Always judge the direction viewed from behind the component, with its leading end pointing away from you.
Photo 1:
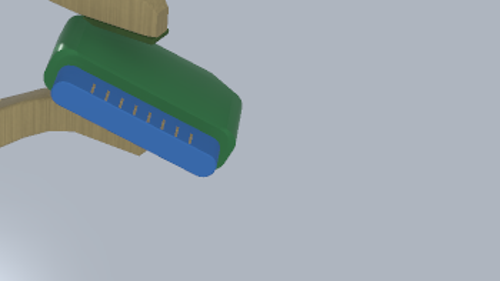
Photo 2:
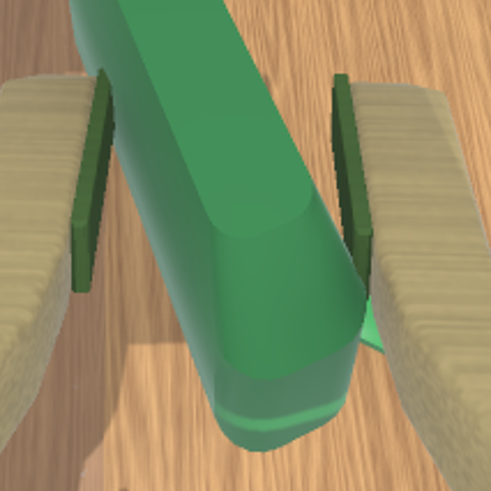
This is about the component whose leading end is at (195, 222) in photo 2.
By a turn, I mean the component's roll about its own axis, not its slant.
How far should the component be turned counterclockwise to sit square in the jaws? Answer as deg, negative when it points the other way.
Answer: -24
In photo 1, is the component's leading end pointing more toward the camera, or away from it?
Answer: Toward
